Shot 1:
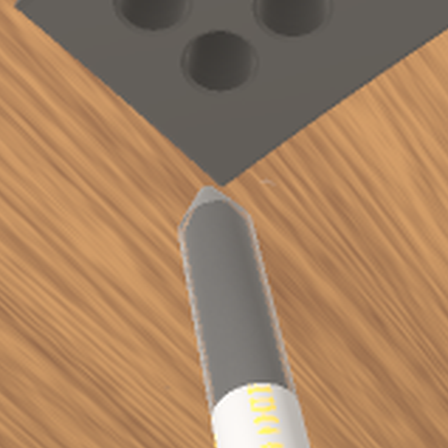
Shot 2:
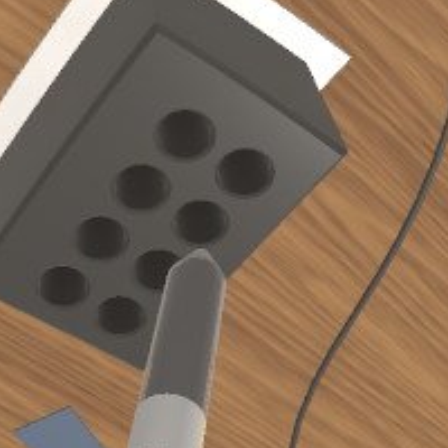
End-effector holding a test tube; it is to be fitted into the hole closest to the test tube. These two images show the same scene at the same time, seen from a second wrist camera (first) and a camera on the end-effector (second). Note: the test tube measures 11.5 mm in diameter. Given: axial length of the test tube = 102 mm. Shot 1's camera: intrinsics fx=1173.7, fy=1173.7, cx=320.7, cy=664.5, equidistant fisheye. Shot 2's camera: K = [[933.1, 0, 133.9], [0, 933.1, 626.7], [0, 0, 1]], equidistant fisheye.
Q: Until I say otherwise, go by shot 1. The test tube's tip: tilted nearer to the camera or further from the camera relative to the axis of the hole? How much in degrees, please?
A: Nearer, 1.5°

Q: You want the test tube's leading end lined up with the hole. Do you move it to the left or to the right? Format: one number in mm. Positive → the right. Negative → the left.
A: -0.2

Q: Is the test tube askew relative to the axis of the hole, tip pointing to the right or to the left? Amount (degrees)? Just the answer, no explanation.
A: Left, 9.9°

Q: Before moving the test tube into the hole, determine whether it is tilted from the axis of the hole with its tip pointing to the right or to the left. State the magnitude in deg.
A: Left, 9.9°

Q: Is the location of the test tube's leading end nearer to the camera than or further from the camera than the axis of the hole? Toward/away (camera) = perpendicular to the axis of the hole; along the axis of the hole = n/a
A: Nearer

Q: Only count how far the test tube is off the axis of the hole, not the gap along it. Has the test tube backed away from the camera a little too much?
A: No

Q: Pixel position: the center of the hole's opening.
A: (219, 63)

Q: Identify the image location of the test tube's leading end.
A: (207, 193)

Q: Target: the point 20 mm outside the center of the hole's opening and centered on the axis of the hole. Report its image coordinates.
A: (214, 110)

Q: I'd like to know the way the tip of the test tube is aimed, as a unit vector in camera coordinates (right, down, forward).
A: [-0.19, -0.84, 0.51]

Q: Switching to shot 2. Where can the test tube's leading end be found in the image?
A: (201, 254)

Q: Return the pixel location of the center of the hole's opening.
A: (184, 135)

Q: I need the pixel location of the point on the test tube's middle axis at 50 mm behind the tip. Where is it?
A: (171, 416)

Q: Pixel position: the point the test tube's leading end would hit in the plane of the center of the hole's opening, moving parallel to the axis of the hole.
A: (184, 143)

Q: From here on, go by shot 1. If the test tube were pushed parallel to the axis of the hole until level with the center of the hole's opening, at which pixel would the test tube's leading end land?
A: (221, 53)

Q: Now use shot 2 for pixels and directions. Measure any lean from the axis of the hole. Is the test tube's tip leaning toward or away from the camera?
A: It's leaning away from the camera.

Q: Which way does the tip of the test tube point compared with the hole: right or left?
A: Right

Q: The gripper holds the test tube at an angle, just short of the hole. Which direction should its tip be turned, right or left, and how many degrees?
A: Left, 9.8 degrees

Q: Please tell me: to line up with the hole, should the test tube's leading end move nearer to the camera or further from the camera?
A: Nearer

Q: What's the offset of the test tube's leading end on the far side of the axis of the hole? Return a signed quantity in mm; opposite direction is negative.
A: 2.2
